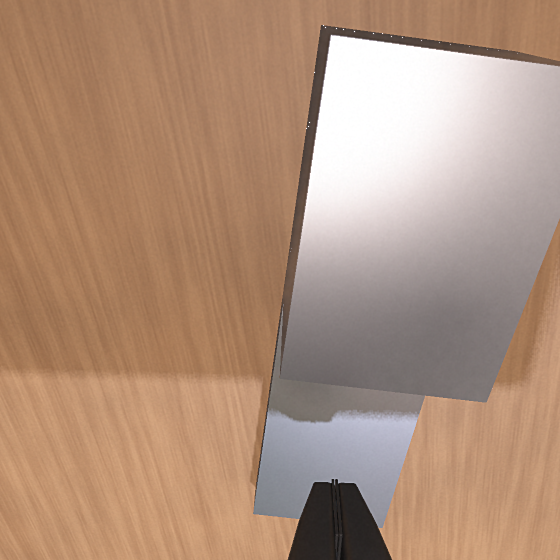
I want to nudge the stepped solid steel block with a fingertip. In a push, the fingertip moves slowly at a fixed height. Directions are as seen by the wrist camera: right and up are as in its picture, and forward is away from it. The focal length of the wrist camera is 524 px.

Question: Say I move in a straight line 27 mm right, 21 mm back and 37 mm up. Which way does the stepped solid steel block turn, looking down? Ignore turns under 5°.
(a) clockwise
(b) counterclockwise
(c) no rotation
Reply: b
